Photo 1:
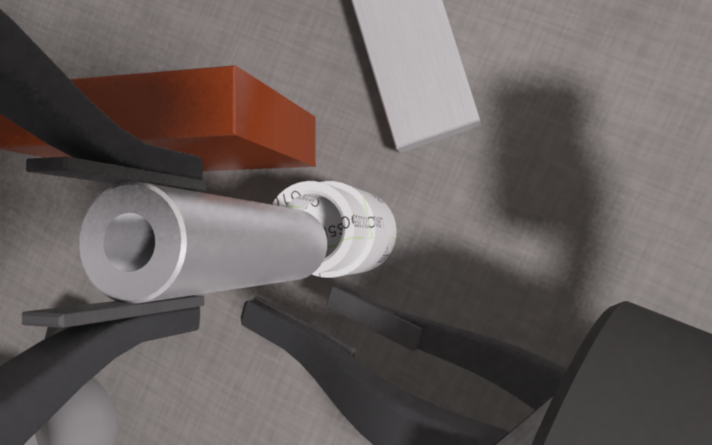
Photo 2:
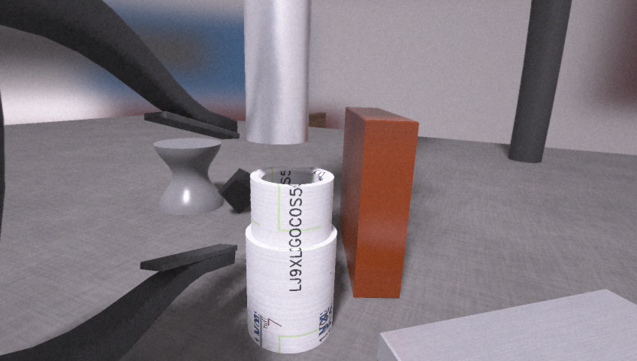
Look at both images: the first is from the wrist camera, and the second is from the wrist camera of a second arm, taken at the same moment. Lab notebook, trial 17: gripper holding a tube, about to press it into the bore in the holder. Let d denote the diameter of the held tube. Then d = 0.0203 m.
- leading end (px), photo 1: (293, 244)
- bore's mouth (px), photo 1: (309, 227)
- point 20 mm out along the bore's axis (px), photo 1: (286, 225)
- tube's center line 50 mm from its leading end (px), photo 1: (212, 243)
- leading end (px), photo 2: (277, 139)
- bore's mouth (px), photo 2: (292, 175)
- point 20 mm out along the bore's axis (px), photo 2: (293, 115)
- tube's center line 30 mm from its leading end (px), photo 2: (277, 42)
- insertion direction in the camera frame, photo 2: [-0.03, 0.96, 0.27]
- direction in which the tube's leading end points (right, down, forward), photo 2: [-0.04, 0.96, 0.27]
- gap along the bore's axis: 11.9 mm
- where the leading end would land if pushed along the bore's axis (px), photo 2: (277, 174)
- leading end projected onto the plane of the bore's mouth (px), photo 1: (306, 244)
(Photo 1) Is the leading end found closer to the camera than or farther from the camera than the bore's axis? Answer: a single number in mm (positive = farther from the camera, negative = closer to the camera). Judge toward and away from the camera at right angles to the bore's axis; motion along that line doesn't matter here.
0.6
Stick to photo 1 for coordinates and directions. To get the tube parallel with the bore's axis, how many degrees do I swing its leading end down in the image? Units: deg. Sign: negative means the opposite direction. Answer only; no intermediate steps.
0
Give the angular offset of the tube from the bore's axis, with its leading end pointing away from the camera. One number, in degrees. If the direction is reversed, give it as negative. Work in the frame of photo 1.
0
